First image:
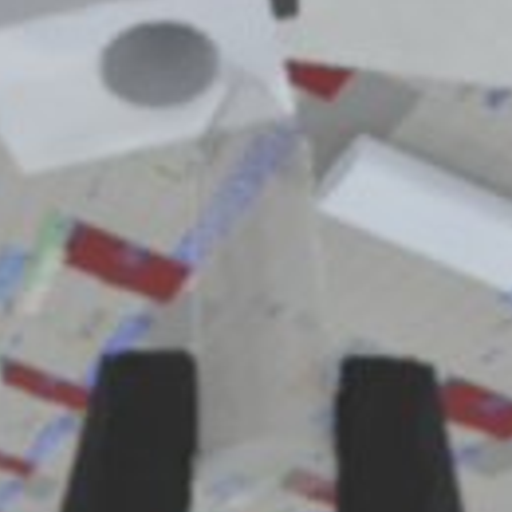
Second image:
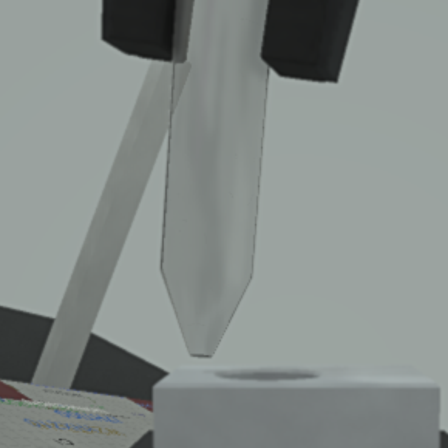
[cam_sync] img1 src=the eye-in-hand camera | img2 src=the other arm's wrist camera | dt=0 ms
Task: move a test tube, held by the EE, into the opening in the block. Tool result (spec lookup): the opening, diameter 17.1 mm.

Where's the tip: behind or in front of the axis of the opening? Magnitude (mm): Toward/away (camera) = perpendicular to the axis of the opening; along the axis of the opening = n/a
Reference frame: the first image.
behind, 2.4 mm
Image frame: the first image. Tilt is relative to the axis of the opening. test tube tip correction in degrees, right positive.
-5
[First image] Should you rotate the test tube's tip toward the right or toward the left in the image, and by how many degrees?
Toward the left, 5°
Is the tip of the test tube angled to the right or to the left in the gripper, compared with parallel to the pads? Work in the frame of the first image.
left
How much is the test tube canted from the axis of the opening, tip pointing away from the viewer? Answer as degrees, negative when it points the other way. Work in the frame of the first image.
1
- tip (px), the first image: (248, 82)
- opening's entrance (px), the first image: (160, 68)
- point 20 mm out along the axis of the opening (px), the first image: (172, 177)
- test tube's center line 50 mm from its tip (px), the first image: (264, 396)
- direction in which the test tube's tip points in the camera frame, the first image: [-0.05, -0.78, 0.63]
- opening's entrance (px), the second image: (269, 374)
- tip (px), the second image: (200, 356)
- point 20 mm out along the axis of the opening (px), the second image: (268, 251)
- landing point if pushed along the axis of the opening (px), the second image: (201, 371)
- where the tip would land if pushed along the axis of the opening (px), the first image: (245, 68)
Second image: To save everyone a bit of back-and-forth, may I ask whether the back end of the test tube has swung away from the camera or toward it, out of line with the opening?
Toward
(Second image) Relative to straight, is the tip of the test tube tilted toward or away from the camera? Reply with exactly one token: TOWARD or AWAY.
AWAY
